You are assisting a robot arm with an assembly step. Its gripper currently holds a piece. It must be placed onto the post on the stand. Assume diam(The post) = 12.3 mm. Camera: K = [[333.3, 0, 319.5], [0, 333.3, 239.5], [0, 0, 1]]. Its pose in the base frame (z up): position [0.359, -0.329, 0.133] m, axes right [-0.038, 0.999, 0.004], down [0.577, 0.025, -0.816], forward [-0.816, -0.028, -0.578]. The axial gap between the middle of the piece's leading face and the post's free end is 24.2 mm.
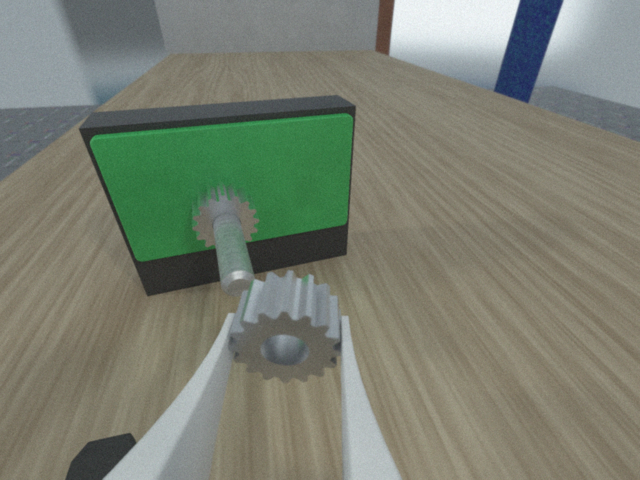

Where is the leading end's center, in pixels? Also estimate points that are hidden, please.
[290, 308]

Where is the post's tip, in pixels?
[239, 287]

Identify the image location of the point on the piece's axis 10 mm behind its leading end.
[286, 335]

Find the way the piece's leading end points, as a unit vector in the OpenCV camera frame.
[0.03, -0.58, 0.82]

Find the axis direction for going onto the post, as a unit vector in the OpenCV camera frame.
[-0.32, -0.55, 0.77]

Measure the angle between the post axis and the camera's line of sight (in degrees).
42°

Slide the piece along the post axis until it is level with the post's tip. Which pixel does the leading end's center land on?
[273, 260]

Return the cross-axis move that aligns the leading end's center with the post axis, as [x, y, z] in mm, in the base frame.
[4.7, -12.4, -9.2]

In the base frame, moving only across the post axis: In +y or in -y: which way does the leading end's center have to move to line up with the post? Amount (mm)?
-y, 12.4 mm

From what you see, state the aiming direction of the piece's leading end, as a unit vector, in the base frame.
[-1.00, -0.01, 0.00]

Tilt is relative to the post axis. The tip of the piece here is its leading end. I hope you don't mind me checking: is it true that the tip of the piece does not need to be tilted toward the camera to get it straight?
No

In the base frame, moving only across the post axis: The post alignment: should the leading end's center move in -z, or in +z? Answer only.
-z

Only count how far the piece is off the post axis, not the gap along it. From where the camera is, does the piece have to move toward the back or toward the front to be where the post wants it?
back

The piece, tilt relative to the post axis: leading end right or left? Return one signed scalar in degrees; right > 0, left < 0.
20

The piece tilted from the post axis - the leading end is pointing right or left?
right
